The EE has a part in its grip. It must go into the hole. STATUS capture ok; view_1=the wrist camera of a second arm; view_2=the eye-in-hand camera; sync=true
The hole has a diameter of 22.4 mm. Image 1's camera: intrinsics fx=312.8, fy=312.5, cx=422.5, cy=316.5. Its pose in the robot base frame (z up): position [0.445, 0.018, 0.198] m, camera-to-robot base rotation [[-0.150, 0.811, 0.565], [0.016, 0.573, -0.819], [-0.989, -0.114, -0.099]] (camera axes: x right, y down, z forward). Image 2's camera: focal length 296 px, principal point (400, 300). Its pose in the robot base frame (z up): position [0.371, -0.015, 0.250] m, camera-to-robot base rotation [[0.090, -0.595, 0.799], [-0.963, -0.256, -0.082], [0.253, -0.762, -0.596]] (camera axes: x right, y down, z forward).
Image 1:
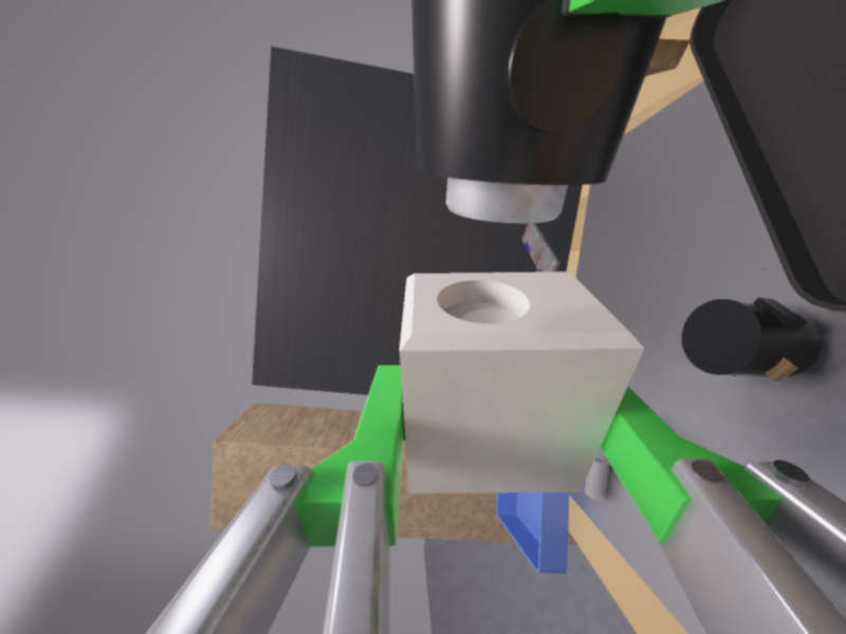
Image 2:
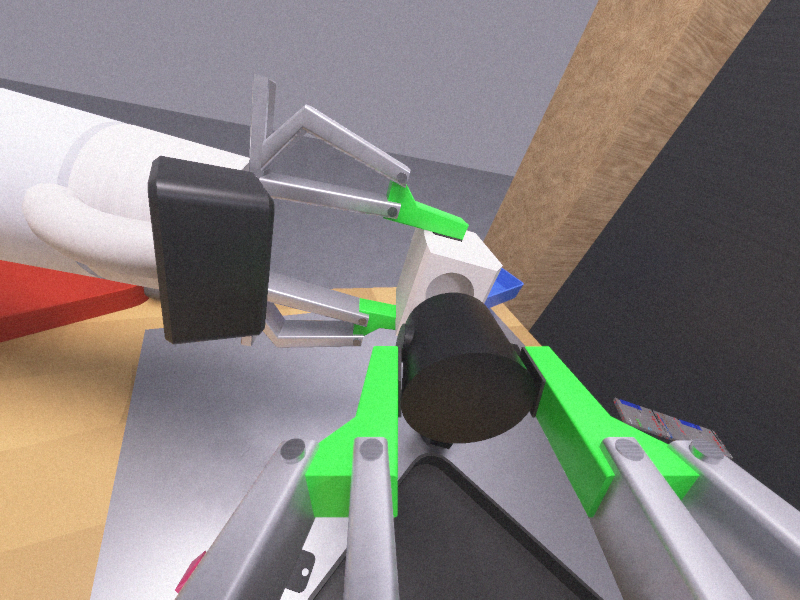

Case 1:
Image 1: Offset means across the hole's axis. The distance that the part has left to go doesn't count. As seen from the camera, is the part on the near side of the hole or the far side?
near
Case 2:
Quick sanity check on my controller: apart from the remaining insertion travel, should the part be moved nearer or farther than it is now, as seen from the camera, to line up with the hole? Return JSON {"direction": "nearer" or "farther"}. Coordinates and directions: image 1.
{"direction": "farther"}
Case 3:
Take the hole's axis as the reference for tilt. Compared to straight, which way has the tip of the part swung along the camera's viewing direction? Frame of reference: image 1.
Toward the camera
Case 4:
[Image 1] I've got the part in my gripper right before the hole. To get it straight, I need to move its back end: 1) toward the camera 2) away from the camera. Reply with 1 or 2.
1
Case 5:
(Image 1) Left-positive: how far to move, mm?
2.1 mm
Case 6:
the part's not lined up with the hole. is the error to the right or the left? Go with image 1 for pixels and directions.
to the right
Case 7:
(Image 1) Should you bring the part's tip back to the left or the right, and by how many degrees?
The right, 2°
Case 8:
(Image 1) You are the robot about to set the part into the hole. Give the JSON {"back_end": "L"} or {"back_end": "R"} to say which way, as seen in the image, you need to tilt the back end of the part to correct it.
{"back_end": "L"}
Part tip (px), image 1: (501, 210)
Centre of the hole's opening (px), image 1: (482, 299)
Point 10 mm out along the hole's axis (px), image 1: (485, 261)
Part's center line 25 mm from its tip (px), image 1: (526, 43)
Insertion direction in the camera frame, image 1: [0.01, 0.85, 0.52]
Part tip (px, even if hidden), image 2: (445, 320)
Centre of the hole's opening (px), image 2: (449, 295)
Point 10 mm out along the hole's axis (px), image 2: (453, 305)
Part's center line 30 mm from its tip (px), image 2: (460, 377)
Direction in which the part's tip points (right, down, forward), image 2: [-0.02, -0.52, 0.85]
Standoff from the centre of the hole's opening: 2.24 cm
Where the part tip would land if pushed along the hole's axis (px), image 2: (438, 294)
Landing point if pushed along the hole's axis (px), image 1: (490, 309)
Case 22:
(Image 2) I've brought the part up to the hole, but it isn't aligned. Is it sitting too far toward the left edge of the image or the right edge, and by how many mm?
The left edge, 4.7 mm
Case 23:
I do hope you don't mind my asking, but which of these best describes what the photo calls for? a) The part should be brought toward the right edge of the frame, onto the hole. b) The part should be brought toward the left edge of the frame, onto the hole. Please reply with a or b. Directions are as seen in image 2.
a
